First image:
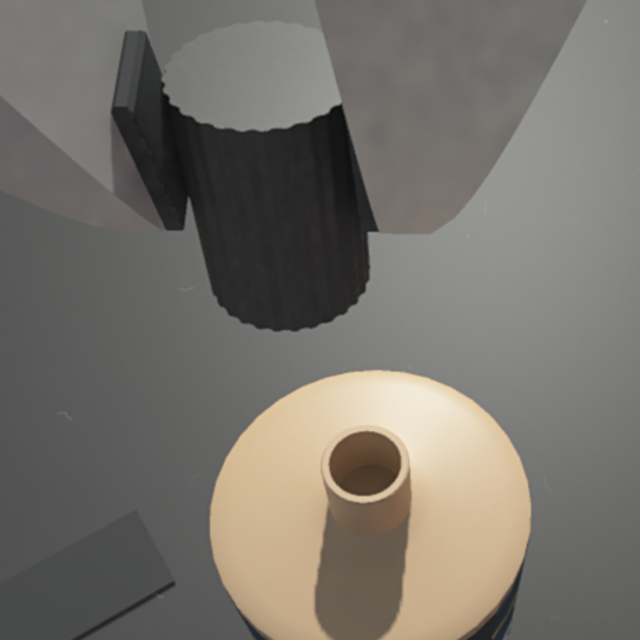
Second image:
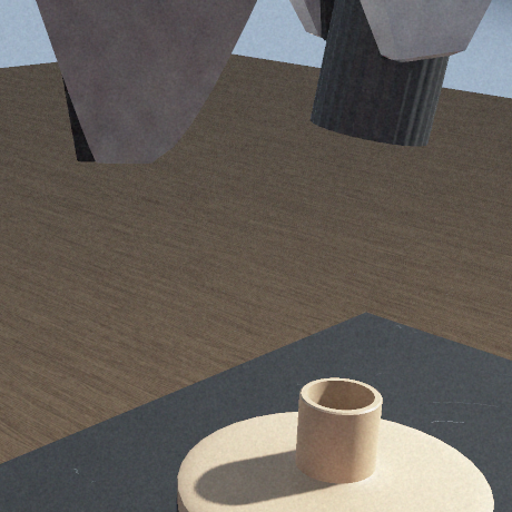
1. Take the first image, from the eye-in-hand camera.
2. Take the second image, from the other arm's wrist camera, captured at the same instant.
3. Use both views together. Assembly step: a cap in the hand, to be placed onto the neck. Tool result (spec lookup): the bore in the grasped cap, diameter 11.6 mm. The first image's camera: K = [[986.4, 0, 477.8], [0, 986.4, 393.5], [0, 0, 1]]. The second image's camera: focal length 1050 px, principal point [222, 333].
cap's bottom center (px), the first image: [291, 273]
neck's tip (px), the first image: [365, 463]
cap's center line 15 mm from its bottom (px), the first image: [271, 146]
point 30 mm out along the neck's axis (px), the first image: [345, 330]
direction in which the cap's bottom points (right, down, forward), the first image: [-0.04, 0.63, 0.78]
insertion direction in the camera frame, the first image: [-0.03, 0.50, 0.86]
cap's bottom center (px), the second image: [368, 131]
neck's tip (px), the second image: [340, 394]
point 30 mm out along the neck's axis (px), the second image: [358, 177]
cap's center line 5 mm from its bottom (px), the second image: [377, 92]
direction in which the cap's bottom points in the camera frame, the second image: [-0.18, 0.92, 0.34]
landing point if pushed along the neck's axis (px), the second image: [348, 376]
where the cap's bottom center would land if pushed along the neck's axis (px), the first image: [326, 438]

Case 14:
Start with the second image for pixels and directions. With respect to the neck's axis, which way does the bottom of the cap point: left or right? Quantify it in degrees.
8 degrees left

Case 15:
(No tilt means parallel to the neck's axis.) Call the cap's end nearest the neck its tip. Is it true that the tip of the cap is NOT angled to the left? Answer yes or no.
no

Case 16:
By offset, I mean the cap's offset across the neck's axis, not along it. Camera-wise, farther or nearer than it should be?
Farther

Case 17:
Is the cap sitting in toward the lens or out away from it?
out

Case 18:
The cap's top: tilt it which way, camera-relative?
Toward the camera.
